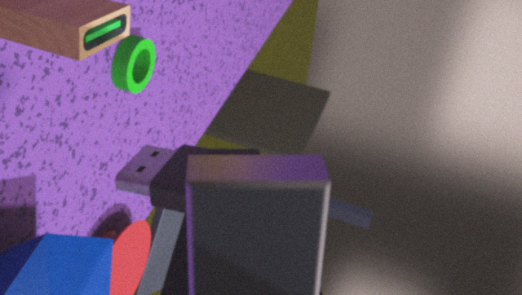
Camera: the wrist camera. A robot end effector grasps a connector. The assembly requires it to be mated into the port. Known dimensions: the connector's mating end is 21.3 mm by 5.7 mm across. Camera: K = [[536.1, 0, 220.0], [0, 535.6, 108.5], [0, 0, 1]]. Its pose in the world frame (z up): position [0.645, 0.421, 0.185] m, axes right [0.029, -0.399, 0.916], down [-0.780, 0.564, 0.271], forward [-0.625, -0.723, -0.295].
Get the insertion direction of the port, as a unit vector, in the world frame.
[0.00, 0.00, -1.00]
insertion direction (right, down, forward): [-0.92, -0.27, 0.29]
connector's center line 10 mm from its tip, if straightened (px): (160, 176)
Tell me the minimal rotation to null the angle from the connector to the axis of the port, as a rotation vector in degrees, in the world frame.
[-4, -6, 0]
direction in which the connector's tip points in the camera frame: [-0.94, -0.14, 0.30]
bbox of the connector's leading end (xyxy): [114, 145, 147, 188]
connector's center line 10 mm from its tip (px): (161, 172)
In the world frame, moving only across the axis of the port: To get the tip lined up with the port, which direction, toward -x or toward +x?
+x
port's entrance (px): (106, 31)
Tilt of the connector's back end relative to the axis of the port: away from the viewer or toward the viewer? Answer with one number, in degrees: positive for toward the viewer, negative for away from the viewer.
1
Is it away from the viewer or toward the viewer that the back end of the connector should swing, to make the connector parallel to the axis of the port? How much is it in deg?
1° away
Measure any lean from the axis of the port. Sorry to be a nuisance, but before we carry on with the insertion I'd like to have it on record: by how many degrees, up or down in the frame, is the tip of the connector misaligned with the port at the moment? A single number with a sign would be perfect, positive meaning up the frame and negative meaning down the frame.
-7°
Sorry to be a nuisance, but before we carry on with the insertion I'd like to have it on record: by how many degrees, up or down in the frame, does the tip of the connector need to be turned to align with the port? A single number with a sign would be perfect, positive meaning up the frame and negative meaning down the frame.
+7°
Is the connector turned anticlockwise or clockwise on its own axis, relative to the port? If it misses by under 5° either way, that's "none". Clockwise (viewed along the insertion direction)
none
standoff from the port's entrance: 11 mm
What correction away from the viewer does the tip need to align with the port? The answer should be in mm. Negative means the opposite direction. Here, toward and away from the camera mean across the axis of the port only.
-20
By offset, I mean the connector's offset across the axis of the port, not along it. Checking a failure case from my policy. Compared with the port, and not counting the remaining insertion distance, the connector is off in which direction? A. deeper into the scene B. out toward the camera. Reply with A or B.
A
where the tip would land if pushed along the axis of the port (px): (102, 155)
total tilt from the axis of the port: 7°
